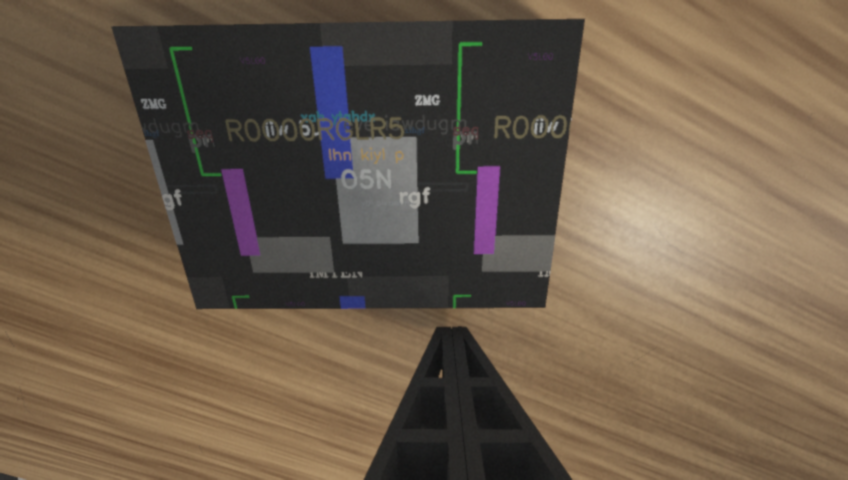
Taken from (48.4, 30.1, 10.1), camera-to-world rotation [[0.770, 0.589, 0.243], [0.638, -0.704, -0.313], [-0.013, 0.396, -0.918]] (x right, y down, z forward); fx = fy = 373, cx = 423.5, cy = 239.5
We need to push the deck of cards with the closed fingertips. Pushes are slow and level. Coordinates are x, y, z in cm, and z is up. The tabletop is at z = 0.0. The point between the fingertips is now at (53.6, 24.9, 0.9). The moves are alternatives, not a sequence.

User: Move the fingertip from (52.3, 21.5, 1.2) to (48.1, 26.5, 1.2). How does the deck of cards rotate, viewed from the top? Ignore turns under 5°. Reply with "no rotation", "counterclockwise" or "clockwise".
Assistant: clockwise

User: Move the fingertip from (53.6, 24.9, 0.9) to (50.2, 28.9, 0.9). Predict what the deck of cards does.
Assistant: It slides, and turns counterclockwise by about 30° (seen from above).

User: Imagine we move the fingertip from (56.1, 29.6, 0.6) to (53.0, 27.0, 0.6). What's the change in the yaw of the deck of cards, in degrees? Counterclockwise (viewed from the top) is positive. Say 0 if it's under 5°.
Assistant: -12

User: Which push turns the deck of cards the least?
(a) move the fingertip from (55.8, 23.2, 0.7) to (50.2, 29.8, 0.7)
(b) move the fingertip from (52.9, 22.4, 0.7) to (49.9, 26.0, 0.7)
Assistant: (b)

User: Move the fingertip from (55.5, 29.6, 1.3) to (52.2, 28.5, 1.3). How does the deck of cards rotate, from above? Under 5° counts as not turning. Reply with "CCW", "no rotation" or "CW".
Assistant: no rotation

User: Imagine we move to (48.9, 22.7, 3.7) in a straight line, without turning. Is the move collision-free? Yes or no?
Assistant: Yes

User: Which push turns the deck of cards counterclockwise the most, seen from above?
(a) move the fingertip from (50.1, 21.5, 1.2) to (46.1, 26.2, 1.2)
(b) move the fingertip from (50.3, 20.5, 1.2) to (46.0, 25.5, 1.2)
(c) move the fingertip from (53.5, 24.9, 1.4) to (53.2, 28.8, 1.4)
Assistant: (c)

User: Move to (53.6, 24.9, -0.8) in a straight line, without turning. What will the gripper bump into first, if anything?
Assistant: The table

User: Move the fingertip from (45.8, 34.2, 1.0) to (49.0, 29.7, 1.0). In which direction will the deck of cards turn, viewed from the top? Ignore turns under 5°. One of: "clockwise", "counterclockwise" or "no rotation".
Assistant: clockwise
